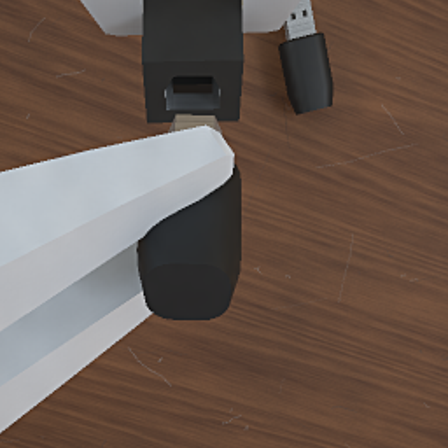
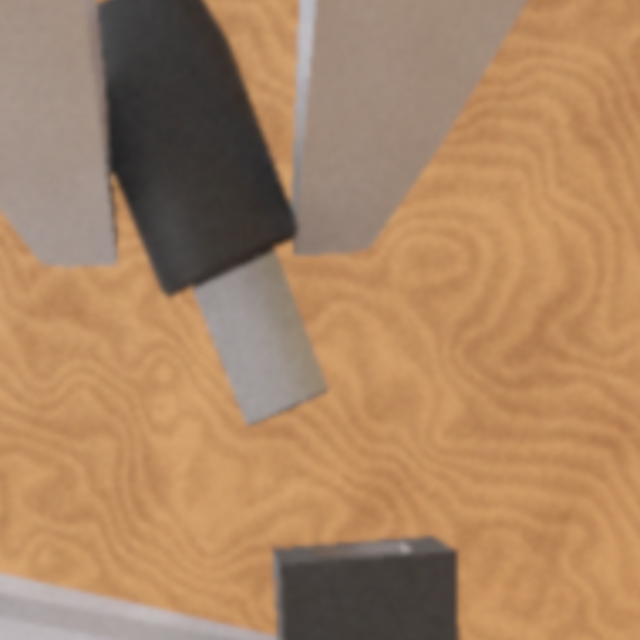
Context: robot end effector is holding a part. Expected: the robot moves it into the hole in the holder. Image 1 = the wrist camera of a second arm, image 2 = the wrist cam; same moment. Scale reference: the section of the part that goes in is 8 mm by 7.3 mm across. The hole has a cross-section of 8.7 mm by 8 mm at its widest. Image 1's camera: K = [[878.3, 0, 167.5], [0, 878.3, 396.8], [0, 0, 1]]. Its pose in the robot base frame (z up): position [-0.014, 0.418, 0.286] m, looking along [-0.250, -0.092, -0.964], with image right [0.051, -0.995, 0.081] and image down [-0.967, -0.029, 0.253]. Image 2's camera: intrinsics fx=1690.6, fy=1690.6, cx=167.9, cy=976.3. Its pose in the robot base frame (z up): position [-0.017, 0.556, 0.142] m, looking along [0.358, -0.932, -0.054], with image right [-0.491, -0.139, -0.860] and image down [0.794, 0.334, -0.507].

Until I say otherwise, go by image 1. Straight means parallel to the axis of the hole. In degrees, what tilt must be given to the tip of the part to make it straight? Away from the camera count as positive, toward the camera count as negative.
-19°

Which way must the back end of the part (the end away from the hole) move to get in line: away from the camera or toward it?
Away from the camera

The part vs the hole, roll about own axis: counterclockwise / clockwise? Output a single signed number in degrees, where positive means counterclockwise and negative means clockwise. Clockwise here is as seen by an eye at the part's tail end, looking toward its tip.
0

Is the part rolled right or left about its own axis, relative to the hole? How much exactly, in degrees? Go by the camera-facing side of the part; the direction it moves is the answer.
0°

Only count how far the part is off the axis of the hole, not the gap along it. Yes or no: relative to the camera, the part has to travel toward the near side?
No

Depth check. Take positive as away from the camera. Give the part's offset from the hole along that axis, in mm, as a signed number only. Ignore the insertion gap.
-6

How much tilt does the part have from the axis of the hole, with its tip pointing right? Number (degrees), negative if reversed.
2
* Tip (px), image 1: [195, 135]
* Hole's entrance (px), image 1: [192, 93]
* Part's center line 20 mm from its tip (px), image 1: [190, 223]
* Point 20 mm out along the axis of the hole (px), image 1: [194, 201]
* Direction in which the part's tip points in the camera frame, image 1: [0.05, -0.78, 0.62]
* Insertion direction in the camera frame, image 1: [0.00, -0.94, 0.34]
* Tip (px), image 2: [286, 407]
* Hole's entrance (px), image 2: [359, 549]
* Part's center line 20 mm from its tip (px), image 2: [193, 170]
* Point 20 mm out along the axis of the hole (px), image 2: [350, 304]
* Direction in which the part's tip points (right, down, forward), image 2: [0.40, 0.85, 0.33]
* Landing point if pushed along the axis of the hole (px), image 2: [293, 554]
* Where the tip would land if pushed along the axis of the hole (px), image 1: [194, 68]
